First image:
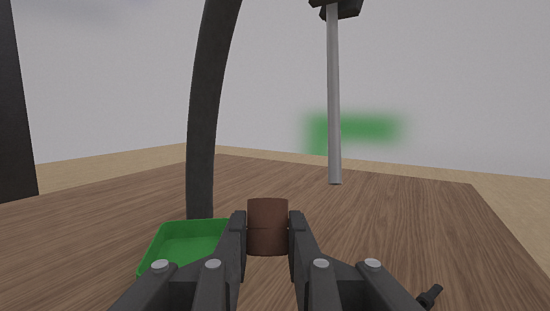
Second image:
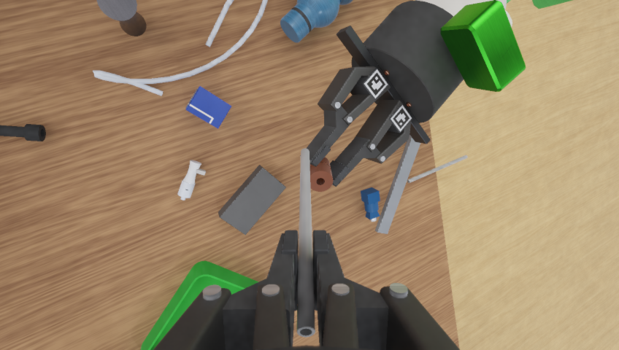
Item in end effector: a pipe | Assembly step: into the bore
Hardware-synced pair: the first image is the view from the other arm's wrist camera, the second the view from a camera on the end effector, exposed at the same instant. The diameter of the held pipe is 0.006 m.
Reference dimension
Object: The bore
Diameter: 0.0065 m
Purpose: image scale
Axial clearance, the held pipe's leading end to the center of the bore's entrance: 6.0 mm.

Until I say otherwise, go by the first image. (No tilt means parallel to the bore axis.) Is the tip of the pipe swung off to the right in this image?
No.
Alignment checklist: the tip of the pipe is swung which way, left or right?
left
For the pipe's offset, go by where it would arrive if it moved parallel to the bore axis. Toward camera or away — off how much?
6 mm toward the camera.
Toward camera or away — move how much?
6 mm away from the camera.
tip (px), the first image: (335, 184)
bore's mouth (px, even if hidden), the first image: (267, 200)
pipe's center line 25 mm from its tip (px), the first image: (334, 131)
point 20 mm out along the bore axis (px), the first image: (267, 158)
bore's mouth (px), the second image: (320, 181)
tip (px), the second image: (305, 152)
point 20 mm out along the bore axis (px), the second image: (322, 197)
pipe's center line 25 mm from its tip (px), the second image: (305, 170)
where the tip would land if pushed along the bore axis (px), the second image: (304, 148)
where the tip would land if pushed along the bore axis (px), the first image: (335, 197)
